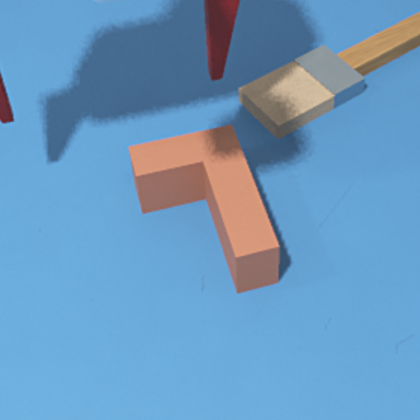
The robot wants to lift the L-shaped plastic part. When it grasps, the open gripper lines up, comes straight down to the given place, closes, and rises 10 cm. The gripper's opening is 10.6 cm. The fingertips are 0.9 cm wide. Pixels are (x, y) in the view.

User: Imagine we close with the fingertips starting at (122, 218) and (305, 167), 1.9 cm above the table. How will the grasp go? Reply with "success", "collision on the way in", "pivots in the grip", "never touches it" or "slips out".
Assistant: success
